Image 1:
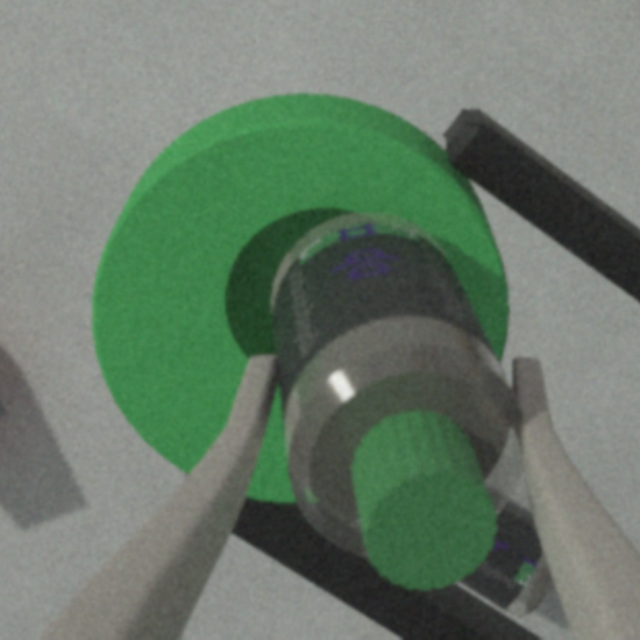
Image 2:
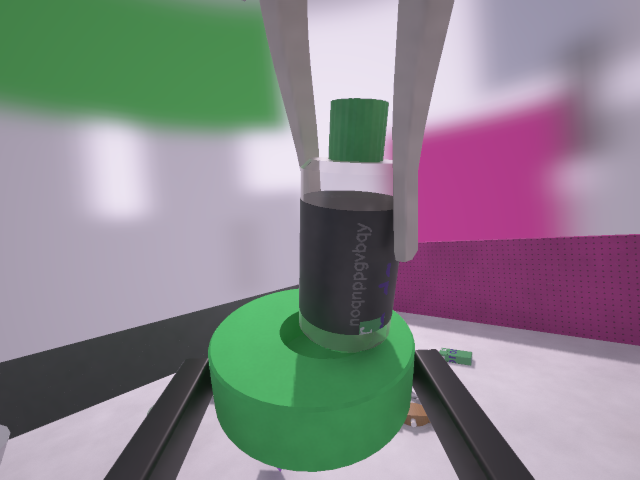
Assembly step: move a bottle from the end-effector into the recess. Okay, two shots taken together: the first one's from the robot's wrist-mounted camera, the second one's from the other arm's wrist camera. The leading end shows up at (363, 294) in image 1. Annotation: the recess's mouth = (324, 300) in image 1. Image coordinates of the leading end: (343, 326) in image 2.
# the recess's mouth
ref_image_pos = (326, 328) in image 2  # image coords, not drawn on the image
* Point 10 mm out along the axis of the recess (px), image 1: (324, 330)
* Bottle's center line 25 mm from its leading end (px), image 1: (387, 376)
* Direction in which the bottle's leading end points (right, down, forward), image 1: [-0.20, -0.27, 0.94]
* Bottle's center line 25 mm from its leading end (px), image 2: (349, 242)
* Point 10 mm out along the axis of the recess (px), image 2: (325, 297)
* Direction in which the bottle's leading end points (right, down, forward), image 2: [-0.03, 0.95, 0.32]
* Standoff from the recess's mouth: 2.4 mm
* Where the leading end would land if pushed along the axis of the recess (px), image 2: (343, 333)
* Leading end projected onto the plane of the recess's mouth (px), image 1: (363, 287)
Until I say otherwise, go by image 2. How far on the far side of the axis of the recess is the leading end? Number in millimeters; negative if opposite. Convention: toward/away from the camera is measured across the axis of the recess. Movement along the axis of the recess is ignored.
-2.7
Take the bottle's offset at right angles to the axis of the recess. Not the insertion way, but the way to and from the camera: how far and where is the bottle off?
2.7 mm too close to the camera
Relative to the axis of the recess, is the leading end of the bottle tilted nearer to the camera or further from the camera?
Further
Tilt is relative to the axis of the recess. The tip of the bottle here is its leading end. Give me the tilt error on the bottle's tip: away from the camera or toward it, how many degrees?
Away from the camera, 4°
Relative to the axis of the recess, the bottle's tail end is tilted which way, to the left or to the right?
Right
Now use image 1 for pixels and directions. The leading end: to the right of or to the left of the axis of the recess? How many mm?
5.3 mm right
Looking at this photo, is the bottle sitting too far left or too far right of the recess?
It's sitting too far right.
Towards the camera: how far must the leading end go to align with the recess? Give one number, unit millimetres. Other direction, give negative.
-1.8
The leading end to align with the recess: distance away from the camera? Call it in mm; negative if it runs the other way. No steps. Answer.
1.8
